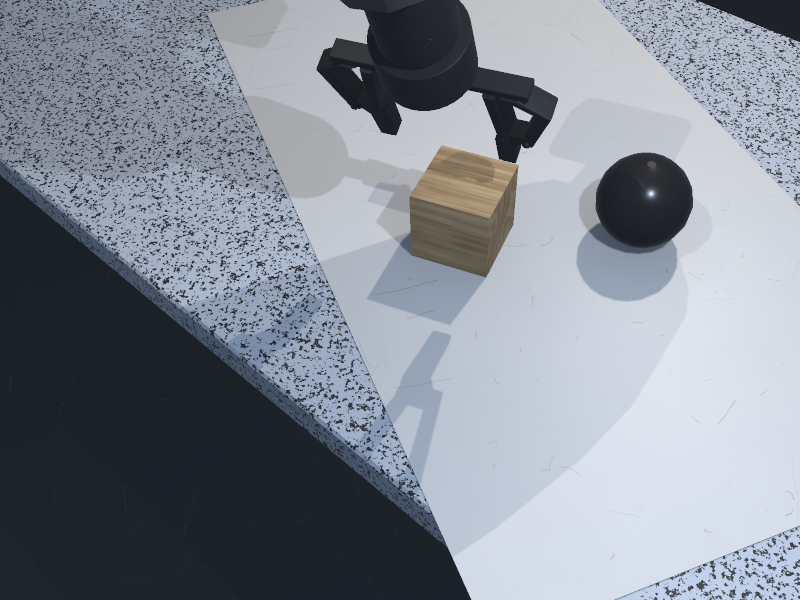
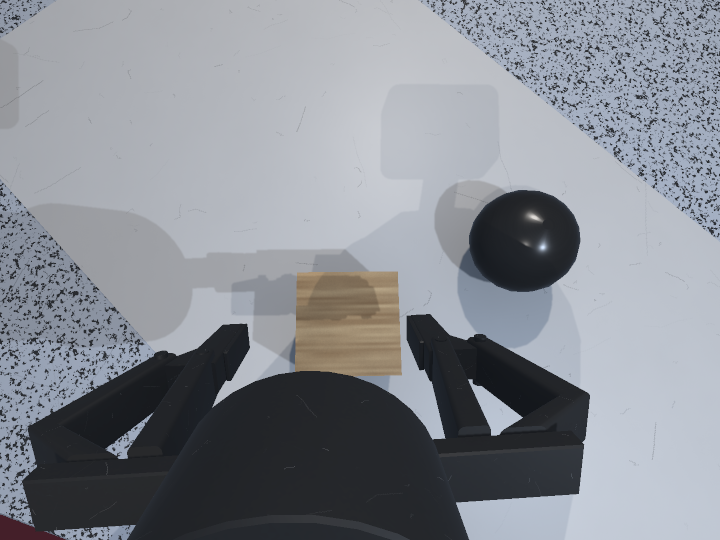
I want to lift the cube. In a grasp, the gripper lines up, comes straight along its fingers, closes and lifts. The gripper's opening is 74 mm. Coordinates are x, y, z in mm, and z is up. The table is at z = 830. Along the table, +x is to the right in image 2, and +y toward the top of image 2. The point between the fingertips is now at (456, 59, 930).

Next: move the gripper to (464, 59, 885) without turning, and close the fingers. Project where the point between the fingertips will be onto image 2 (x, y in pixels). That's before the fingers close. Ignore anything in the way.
(347, 335)

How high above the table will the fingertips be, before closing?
55 mm

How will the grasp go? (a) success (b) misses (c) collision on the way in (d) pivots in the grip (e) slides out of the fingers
a

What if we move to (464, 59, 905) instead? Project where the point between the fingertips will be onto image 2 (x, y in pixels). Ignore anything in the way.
(346, 334)

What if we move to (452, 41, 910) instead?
(323, 370)

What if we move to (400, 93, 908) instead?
(228, 270)

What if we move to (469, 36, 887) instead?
(355, 376)

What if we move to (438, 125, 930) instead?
(296, 199)

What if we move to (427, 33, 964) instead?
(241, 399)

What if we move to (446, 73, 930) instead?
(309, 302)
